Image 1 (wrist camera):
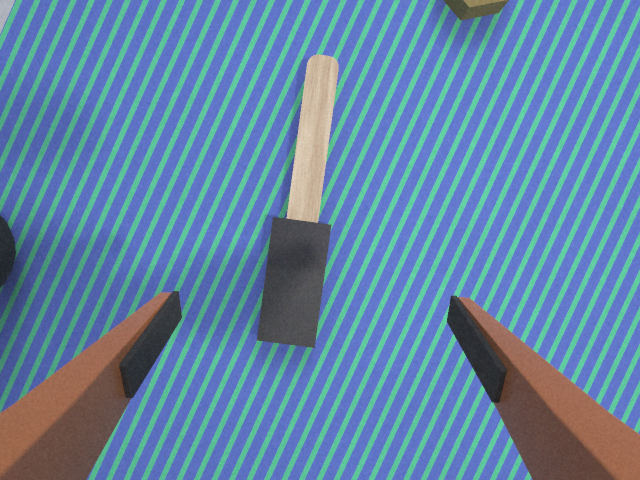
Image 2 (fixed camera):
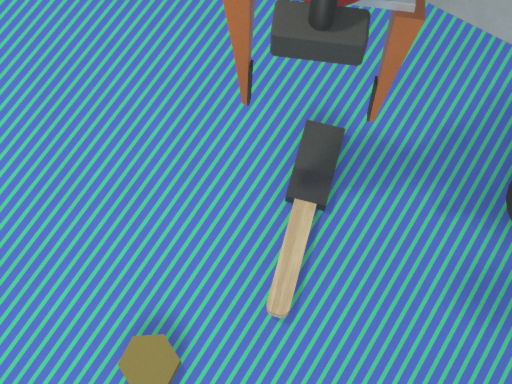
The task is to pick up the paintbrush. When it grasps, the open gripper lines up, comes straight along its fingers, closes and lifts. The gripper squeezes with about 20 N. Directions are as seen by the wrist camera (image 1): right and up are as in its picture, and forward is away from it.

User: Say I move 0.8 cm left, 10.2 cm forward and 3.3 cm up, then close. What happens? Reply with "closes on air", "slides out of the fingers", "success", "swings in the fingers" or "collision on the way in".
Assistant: success

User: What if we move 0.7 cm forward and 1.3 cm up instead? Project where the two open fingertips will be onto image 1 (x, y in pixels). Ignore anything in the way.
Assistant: (188, 259) and (441, 263)

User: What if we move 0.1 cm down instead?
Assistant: (180, 307) and (448, 311)

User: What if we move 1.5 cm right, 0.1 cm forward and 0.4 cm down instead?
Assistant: (231, 316) and (496, 320)

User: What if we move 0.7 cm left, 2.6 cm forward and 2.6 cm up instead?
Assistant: (188, 222) and (406, 226)

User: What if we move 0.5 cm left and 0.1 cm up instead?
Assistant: (164, 301) and (432, 305)

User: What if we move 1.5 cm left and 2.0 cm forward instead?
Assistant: (158, 294) and (386, 298)

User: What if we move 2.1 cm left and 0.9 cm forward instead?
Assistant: (127, 299) and (375, 303)

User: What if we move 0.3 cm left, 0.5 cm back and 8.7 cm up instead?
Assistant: (165, 5) and (445, 12)
